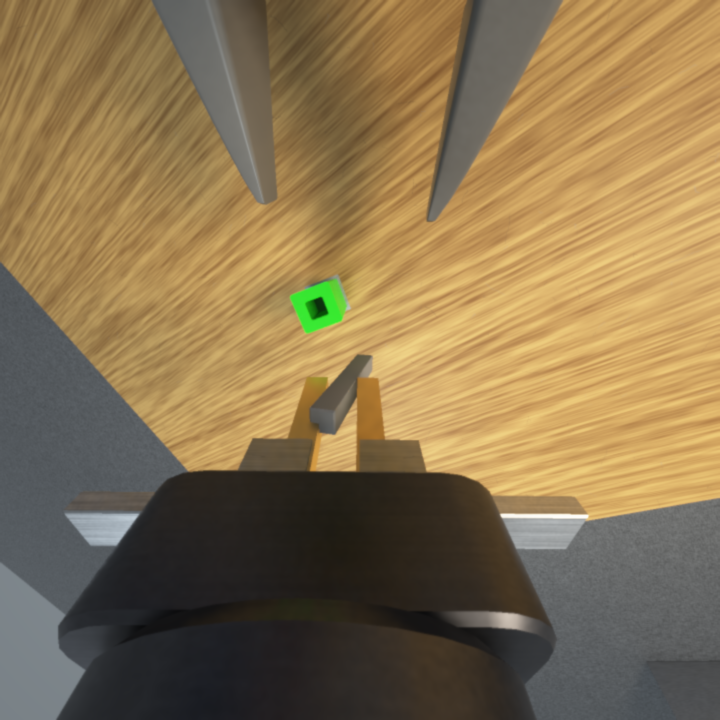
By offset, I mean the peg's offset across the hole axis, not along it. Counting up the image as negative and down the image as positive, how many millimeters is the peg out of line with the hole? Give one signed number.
+32.4 mm

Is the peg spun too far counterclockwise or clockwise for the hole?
Clockwise

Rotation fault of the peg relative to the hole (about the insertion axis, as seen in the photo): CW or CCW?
CW

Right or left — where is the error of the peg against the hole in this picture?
Right

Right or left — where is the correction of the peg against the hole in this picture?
Left

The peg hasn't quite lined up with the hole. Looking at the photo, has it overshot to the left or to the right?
It has overshot to the right.

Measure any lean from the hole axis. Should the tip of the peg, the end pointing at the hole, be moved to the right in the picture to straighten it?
No

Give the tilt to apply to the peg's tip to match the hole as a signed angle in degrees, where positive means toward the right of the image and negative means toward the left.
-13°

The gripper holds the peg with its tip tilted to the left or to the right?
The tip is tilted to the right.
